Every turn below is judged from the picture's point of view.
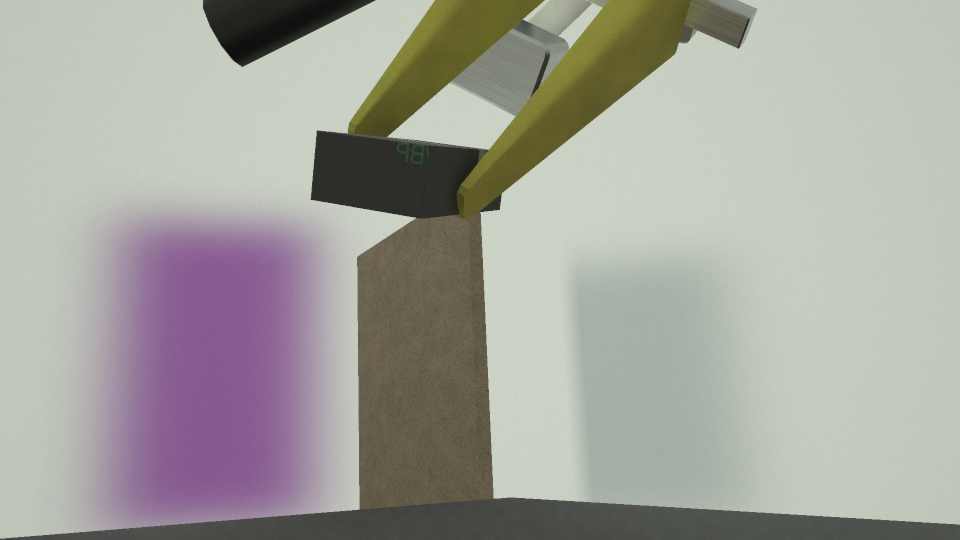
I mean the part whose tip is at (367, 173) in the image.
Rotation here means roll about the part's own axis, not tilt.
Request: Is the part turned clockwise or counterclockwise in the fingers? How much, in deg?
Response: Counterclockwise, 19 degrees

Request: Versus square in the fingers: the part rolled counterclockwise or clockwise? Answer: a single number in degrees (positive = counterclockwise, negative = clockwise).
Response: +19
